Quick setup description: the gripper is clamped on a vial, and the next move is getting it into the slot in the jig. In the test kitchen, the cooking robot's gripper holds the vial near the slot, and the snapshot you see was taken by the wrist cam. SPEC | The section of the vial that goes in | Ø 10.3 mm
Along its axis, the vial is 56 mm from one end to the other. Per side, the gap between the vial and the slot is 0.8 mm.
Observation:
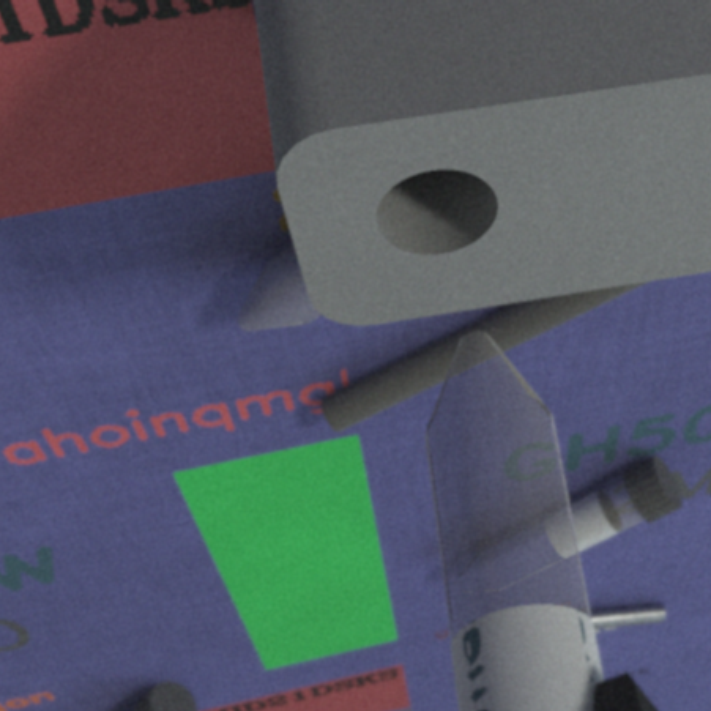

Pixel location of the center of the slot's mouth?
(437, 213)
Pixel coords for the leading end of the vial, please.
(475, 341)
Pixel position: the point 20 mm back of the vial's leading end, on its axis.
(508, 548)
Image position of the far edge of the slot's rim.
(445, 253)
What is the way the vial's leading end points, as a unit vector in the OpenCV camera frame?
[-0.15, -0.86, 0.49]
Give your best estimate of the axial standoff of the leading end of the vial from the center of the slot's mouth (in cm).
2.19
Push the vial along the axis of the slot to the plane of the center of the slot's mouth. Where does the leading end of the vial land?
(435, 143)
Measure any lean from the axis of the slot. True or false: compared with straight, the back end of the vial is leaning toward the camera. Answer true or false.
true
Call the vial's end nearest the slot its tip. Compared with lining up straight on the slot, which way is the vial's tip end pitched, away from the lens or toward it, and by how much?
Away from the lens, 5°
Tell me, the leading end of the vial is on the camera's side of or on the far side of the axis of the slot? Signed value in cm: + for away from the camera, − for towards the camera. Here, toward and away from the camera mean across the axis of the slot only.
-0.92
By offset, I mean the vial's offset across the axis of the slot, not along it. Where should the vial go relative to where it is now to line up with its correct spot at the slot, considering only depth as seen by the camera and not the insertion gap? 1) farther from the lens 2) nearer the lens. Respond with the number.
1
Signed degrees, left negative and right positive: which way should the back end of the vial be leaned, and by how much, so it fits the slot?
+2°
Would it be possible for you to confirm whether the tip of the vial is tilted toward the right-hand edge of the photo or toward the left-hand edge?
It is tilted toward the right-hand edge.
